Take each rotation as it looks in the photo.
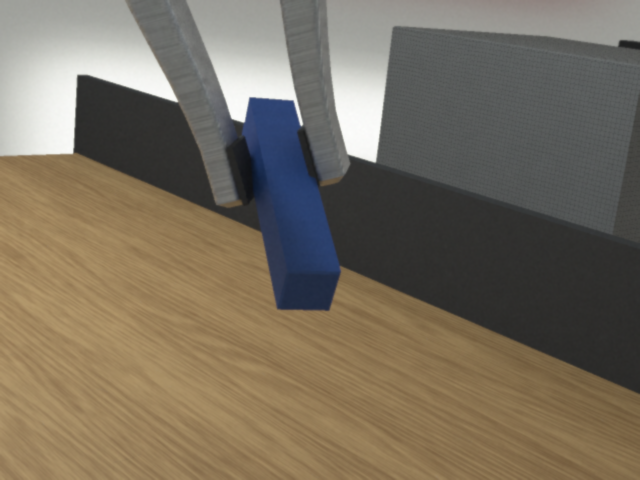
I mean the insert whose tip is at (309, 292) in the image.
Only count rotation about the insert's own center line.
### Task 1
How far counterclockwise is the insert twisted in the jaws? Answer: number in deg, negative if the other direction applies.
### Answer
-29
